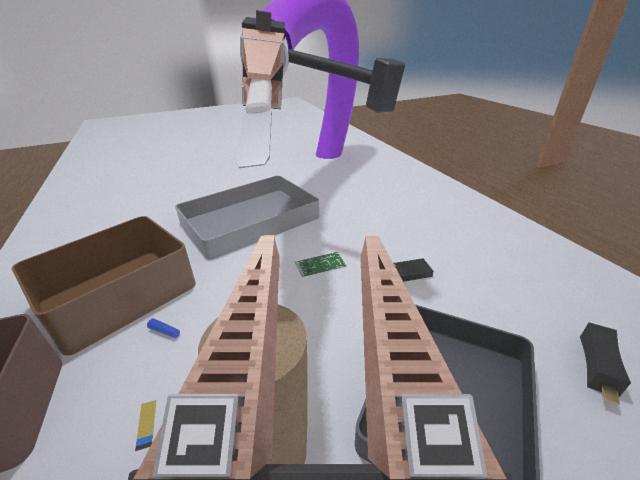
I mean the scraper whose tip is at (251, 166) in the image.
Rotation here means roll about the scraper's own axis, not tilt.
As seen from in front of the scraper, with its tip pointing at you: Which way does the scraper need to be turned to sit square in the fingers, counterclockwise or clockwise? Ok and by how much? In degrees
12.5 degrees clockwise
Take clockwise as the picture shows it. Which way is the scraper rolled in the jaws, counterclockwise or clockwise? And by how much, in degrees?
12.5 degrees counterclockwise
